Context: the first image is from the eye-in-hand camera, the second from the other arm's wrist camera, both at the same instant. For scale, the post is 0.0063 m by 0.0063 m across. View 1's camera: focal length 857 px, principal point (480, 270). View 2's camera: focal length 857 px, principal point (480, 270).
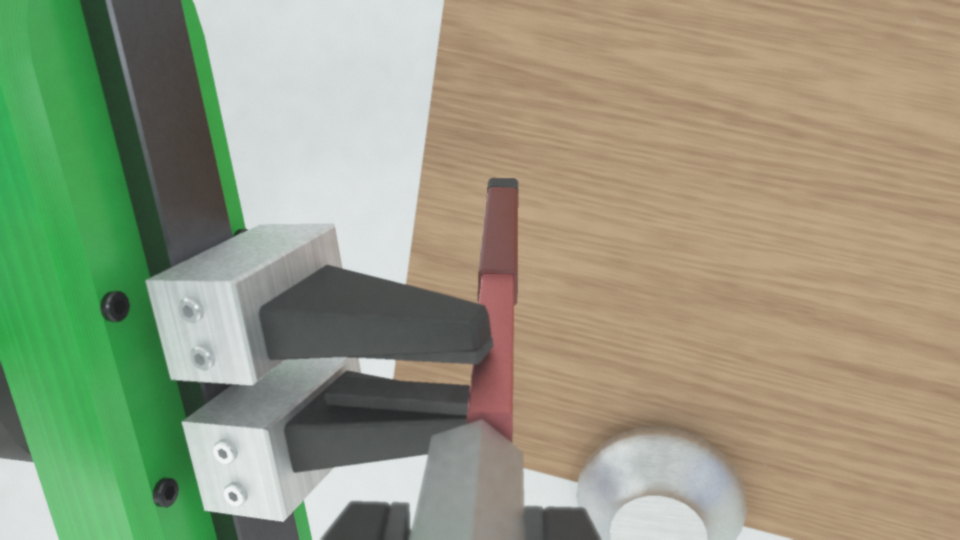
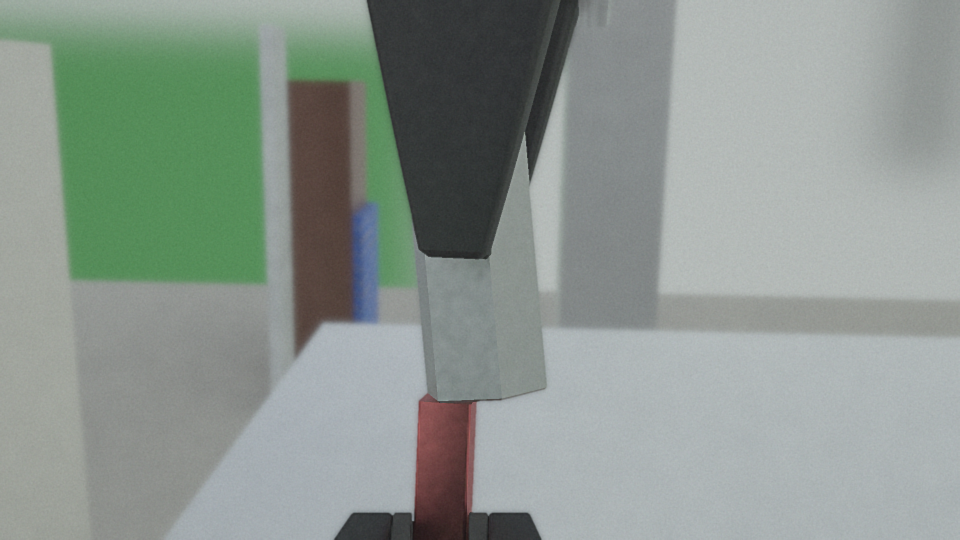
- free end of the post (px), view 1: (489, 432)
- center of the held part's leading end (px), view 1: (473, 467)
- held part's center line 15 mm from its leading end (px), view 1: (467, 522)
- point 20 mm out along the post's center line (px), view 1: (484, 523)
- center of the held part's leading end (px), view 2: (486, 392)
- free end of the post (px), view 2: (448, 398)
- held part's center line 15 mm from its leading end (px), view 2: (474, 264)
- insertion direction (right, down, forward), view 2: [-0.04, 1.00, 0.03]
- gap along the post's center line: 1.4 mm
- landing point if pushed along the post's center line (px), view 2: (485, 404)
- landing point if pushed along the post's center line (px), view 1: (473, 461)
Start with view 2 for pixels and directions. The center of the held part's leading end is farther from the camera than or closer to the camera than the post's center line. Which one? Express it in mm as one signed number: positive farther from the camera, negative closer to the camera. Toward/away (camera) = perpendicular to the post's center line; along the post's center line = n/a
-2.9
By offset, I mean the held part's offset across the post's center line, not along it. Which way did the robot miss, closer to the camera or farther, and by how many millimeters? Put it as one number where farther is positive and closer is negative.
-2.9 mm
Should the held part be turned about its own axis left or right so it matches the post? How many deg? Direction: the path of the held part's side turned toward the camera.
left, 21°
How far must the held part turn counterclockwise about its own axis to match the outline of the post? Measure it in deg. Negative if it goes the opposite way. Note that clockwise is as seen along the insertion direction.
-21
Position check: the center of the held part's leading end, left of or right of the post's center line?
right
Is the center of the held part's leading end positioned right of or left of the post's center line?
right
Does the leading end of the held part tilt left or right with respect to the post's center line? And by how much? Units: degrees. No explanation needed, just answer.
right, 8°
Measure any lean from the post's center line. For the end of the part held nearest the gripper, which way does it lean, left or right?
left
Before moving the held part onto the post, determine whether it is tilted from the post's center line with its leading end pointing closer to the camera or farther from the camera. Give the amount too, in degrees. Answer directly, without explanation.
closer, 1°
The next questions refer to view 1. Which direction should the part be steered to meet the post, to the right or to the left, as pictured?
It should be steered to the right.
